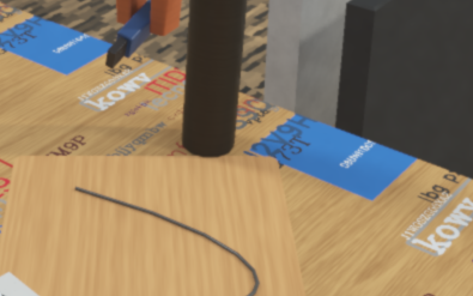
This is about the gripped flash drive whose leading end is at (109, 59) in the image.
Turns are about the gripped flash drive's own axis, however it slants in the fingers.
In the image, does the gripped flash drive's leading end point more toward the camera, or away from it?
toward

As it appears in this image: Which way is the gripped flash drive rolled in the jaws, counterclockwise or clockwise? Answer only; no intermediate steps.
clockwise
